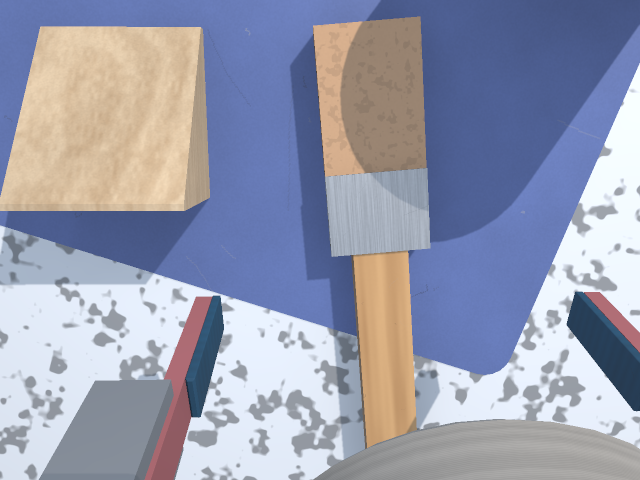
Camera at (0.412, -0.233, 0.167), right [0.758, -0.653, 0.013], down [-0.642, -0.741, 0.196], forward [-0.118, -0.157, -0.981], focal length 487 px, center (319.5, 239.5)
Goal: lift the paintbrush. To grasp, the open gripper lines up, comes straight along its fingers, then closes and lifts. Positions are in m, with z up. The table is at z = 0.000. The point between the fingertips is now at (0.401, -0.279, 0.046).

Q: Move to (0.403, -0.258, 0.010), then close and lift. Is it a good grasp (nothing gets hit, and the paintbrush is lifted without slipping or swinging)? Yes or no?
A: Yes
